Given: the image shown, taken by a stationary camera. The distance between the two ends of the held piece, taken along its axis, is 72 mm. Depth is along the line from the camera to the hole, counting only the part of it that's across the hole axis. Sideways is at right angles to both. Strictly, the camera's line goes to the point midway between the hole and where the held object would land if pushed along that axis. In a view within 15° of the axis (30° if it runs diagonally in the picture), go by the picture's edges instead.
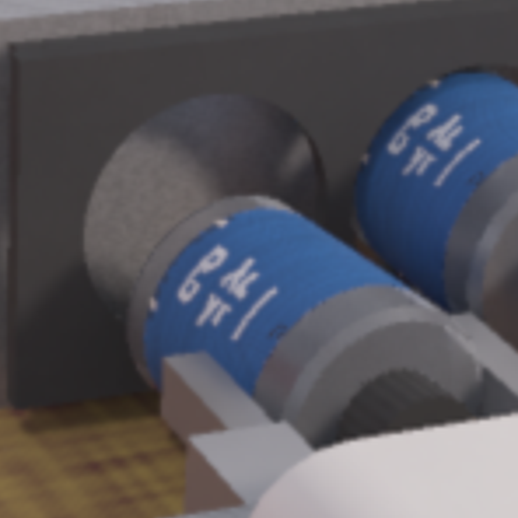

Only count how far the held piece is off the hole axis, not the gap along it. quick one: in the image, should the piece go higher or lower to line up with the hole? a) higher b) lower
a

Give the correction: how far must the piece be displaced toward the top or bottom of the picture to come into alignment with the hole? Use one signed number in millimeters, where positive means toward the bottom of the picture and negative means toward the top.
-9.1 mm

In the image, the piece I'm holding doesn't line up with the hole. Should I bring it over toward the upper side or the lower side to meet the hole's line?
upper

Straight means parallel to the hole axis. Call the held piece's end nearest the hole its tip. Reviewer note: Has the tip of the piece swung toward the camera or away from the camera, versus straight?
The tip has swung 4.7° toward the camera.

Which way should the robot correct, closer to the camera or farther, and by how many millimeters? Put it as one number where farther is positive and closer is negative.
-8.5 mm

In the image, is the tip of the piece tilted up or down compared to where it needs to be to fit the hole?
down

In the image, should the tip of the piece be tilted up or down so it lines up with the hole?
up

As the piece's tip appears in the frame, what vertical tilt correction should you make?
Tip tilted up
